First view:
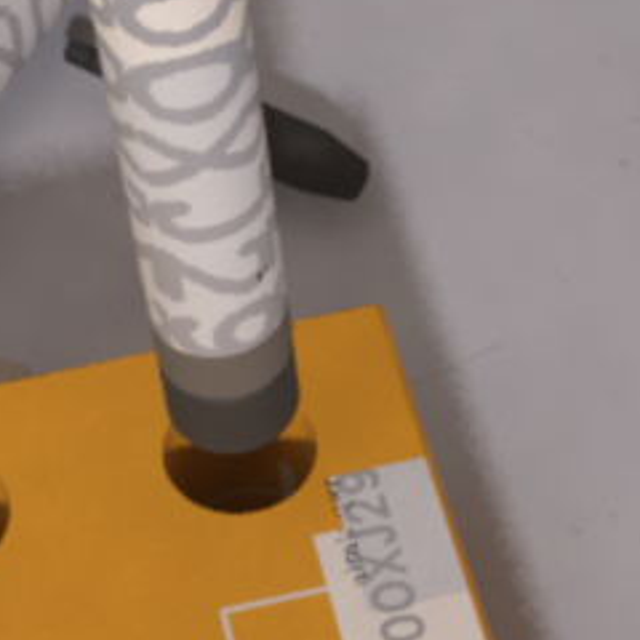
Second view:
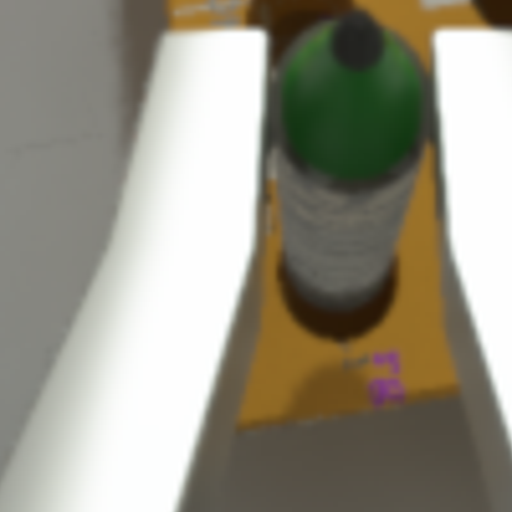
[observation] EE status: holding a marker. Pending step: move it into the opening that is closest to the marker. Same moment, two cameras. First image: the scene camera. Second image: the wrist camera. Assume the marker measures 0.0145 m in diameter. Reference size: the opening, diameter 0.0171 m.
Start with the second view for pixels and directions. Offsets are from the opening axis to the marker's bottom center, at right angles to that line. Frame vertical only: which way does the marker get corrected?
Toward the bottom
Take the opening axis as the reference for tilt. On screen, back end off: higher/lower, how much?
Higher, 2°
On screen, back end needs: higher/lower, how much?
Lower, 2°
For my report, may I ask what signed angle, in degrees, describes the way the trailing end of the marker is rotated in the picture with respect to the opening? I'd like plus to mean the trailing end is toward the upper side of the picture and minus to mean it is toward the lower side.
+2°
